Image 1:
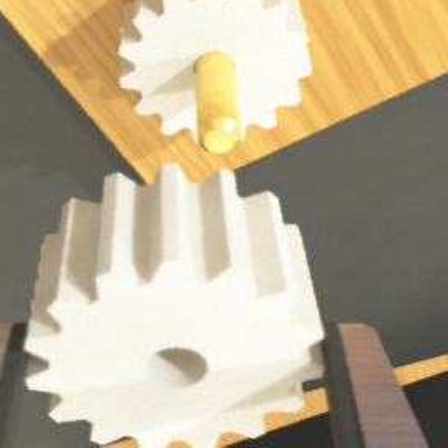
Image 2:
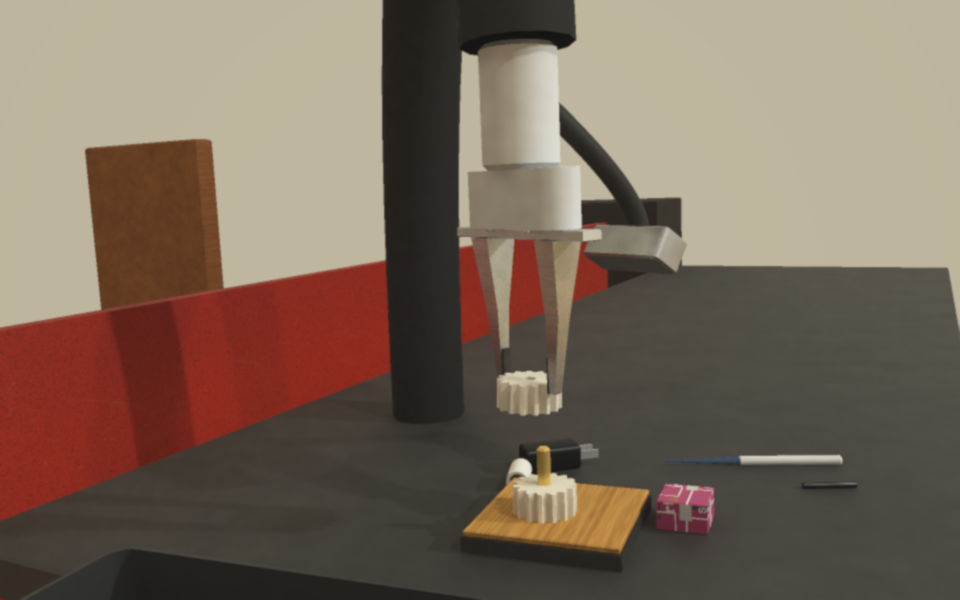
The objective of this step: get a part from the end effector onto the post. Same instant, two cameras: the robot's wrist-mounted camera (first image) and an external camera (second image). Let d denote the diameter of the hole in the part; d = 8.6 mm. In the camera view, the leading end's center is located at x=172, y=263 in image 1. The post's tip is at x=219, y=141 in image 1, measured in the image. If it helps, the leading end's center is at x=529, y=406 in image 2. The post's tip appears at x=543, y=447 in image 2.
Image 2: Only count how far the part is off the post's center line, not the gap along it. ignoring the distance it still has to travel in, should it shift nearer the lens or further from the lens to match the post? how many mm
nearer the lens, 3.8 mm
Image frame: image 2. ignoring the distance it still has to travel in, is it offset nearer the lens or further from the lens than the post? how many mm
further from the lens, 3.8 mm
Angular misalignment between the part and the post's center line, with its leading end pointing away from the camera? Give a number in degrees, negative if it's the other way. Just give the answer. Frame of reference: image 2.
+1
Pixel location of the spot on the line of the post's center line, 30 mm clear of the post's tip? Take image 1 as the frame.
x=228, y=276
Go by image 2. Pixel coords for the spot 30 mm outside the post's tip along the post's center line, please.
x=541, y=399
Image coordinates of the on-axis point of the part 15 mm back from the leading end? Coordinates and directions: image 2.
x=529, y=382
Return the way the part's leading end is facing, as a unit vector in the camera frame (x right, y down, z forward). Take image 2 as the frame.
[0.01, 0.99, 0.15]
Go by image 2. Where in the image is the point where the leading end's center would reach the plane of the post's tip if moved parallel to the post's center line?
x=530, y=445
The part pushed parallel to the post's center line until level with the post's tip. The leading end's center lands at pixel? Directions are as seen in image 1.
x=174, y=156
